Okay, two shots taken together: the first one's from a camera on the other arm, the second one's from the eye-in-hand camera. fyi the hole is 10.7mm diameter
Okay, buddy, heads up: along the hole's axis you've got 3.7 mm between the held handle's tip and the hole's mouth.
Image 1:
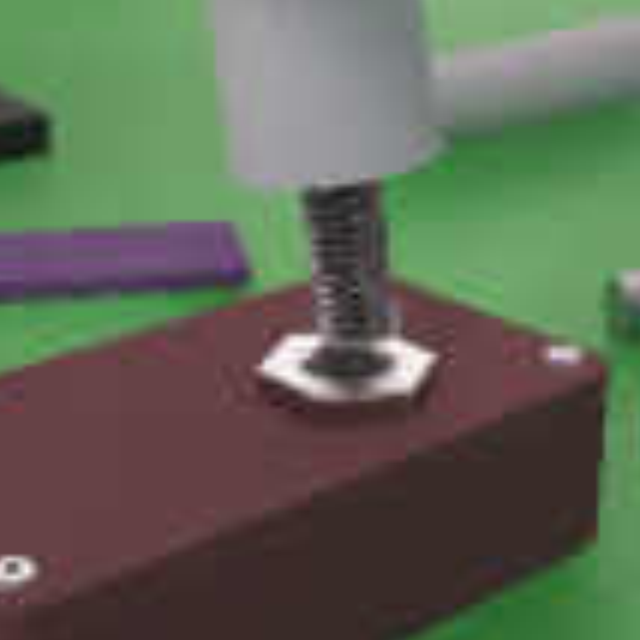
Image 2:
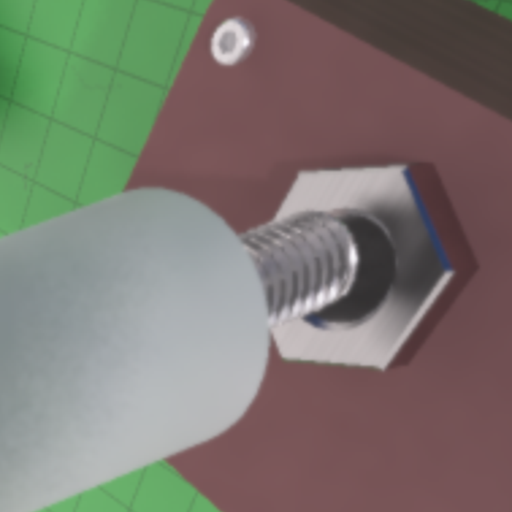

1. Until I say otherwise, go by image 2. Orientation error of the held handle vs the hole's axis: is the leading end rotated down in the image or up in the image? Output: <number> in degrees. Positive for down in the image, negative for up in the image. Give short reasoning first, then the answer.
Leading end at (313, 258)
30 mm back along its center line: (83, 349)
If it were straight, that would be at (84, 300)
The difference has a component of 48.3 px down in the image
At about 11.05 px/mm, that's 48.3 / 11.05 = 4.4 mm
Its rear end leans asin(4.4 / 30) = 8° that way, so its leading end points up in the image
=> -8
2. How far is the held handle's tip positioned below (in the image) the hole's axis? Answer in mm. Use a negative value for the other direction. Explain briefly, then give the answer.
Leading end at (313, 258), hole at (337, 270)
Gap along the axis ≈ 3.7 mm
Pushed straight in, it lands at (339, 254)
Its miss has a component of 16.0 px up in the image
Scale that way ≈ 10.09 px/mm
Offset = 16.0 / 10.09 = 1.6 mm
=> -1.6
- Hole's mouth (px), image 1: (347, 361)
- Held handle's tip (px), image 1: (360, 334)
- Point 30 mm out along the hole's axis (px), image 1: (349, 118)
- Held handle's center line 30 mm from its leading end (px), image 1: (326, 87)
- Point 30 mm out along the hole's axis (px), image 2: (114, 312)
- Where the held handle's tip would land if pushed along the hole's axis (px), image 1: (360, 363)
